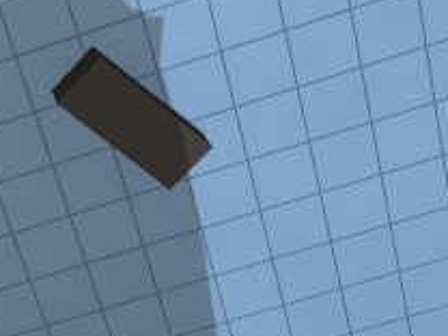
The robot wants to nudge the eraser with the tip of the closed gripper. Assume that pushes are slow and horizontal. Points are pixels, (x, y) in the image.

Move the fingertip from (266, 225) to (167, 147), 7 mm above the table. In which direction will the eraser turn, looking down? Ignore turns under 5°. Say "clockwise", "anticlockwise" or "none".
none
